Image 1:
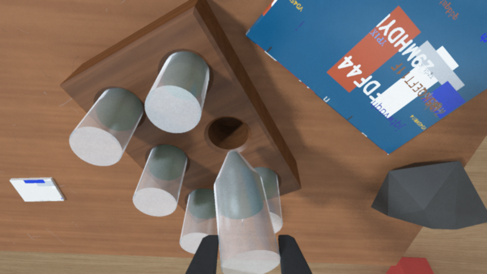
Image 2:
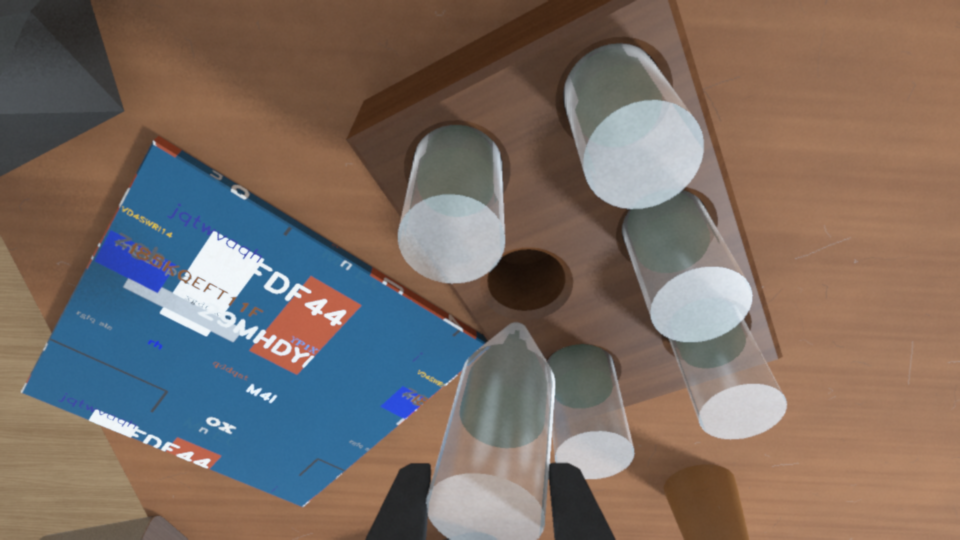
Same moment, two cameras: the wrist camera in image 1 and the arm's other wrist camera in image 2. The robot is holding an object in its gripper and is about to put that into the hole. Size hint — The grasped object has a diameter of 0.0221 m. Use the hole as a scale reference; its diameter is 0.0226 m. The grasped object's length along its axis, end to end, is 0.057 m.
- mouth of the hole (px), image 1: [228, 136]
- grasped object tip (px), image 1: [233, 153]
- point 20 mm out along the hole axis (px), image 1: [226, 160]
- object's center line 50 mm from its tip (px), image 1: [248, 247]
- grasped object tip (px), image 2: [516, 330]
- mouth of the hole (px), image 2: [526, 285]
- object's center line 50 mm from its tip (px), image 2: [489, 485]
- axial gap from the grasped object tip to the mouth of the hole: 17 mm
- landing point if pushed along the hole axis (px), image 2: [514, 290]
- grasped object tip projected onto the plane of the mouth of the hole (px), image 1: [234, 133]

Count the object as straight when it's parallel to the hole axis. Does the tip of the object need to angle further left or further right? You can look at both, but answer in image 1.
Further right

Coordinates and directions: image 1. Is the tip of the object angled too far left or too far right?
Too far left

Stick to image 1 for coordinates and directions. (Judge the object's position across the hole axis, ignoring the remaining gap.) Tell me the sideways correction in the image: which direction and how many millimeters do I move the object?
Left, 3 mm

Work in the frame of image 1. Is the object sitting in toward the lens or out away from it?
in

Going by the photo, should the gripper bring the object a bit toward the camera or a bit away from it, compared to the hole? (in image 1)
A bit away from the camera, 2 mm.

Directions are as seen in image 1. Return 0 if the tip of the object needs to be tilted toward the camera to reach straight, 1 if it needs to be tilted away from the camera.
1

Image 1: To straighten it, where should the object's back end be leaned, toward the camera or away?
It should be leaned toward the camera.

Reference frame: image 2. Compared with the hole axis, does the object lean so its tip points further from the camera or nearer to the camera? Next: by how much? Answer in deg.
further, 6.8 degrees

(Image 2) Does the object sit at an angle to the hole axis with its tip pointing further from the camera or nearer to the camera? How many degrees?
further, 6.8 degrees
